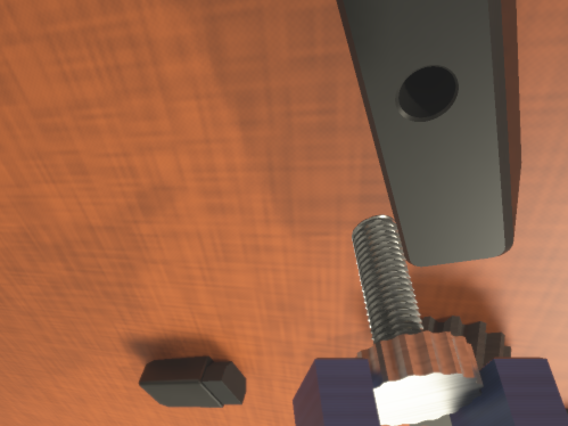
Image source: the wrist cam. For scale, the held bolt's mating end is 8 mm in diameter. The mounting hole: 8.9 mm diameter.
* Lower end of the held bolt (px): [373, 229]
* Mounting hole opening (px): [425, 94]
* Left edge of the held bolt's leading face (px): [351, 233]
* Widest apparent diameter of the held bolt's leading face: 46 px
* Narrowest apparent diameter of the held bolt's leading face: 27 px
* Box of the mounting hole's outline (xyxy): [398, 68, 455, 119]
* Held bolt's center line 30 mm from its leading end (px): [405, 371]
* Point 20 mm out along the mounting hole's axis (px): [408, 173]
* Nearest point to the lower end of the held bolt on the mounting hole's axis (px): [409, 169]
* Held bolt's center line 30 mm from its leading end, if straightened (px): [340, 363]
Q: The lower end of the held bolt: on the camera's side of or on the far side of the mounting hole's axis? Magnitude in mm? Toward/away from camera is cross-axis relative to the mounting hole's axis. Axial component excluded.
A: Far side, 13.1 mm
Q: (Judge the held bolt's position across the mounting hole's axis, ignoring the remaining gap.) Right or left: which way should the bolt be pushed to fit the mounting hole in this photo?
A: It should be pushed to the right.
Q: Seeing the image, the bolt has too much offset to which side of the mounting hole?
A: The left
